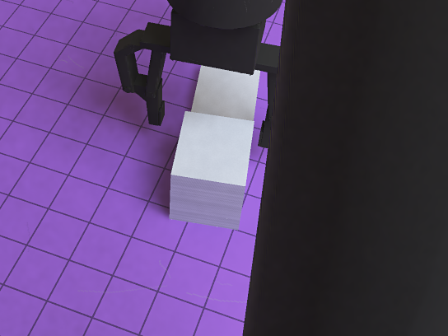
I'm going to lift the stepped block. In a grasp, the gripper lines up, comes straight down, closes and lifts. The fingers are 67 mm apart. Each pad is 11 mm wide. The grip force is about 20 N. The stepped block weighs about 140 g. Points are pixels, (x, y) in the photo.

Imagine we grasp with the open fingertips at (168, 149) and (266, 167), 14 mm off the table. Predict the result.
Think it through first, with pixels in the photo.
Way in: clear.
The fingers overlap it by 34 mm from their tips.
Width at the pads: 45 mm
Once gripped, the pads press on it head-on.
Weight: about 140 g
Center of mass: (215, 153), 1 mm horizontally from the middle of where it's gripped
The pads can hold that.
Answer: It's held firmly, and lifts cleanly.
